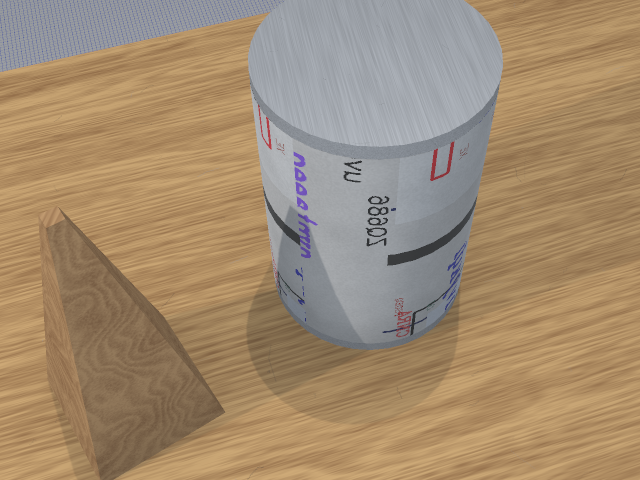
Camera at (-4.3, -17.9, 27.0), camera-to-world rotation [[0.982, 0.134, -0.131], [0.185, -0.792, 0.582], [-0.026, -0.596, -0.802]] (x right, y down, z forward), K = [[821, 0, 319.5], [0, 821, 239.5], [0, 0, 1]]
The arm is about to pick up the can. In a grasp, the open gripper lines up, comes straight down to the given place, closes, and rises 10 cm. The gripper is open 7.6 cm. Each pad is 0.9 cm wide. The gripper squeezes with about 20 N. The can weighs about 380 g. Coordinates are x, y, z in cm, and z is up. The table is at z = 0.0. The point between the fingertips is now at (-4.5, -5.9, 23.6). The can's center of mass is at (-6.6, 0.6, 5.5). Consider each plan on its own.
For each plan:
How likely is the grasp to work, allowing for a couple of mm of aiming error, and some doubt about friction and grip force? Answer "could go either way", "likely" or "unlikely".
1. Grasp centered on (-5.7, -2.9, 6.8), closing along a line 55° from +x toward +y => unlikely
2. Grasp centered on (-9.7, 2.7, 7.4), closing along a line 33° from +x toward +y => unlikely
